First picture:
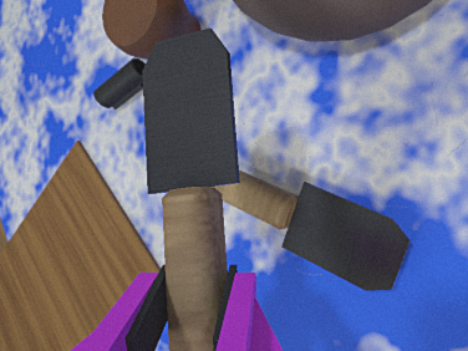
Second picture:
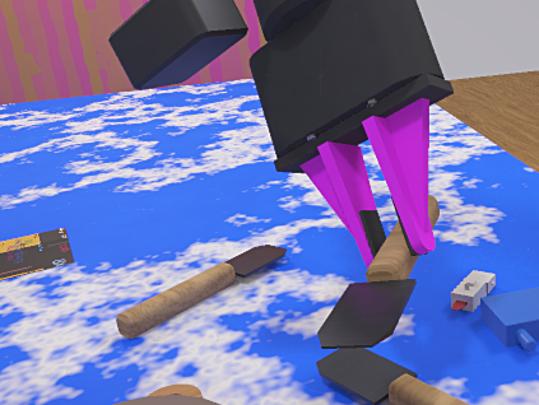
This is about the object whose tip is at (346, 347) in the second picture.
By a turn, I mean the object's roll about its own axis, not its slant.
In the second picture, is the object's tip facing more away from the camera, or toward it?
Toward
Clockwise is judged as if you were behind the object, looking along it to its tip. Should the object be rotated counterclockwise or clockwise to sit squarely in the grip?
Clockwise
